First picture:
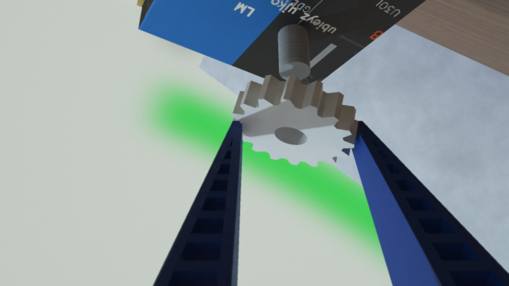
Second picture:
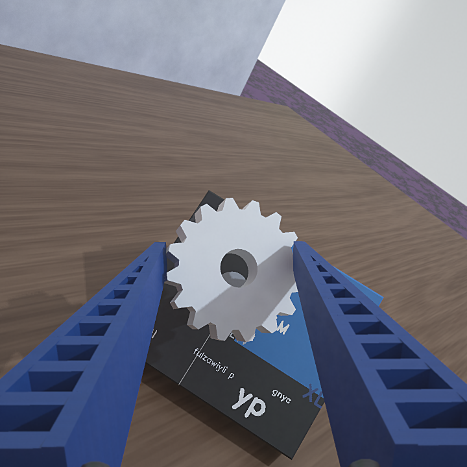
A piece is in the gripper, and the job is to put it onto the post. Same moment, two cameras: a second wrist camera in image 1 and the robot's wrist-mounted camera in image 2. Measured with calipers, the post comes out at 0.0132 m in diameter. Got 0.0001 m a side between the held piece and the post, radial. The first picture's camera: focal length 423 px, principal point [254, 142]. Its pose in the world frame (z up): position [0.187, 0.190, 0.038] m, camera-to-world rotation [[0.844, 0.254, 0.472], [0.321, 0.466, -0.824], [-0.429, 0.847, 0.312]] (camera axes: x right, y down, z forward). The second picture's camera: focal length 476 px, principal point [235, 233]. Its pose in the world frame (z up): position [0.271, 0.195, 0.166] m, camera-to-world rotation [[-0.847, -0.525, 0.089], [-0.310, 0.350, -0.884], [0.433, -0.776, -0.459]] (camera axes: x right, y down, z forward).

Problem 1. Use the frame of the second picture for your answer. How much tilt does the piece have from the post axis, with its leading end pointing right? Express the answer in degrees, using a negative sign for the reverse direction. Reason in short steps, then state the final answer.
Leading end at [230, 271]
10 mm back along its center line: [238, 268]
If it were straight, that would be at [230, 268]
The difference has a component of 7.4 px right
At about 2.87 px/mm, that's 7.4 / 2.87 = 2.6 mm
Its tail end leans asin(2.6 / 10) = 15° that way, so its leading end points left
Answer: -15
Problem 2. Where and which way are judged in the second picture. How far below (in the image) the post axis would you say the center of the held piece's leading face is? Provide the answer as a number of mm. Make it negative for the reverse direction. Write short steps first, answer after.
Leading end at [230, 271], post at [231, 287]
Gap along the axis ≈ 17.9 mm
Pushed straight on, it lands at [230, 276]
Its miss has a component of 11.7 px up in the image
Scale that way ≈ 2.48 px/mm
Offset = 11.7 / 2.48 = 4.7 mm
Answer: -4.7
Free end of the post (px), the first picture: [294, 71]
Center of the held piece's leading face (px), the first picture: [296, 113]
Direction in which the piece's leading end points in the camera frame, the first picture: [0.26, -0.85, 0.46]
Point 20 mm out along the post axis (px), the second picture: [231, 283]
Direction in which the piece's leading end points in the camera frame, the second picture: [-0.27, 0.18, 0.95]
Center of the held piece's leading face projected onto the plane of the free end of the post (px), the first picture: [294, 78]
